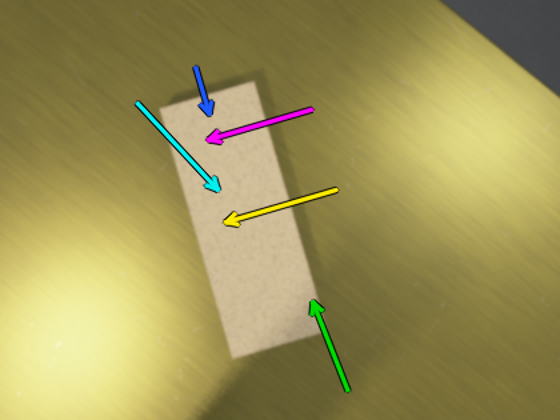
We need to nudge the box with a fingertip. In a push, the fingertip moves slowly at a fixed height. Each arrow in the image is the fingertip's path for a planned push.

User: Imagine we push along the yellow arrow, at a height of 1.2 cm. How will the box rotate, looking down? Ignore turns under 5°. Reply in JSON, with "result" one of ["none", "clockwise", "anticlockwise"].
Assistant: {"result": "none"}
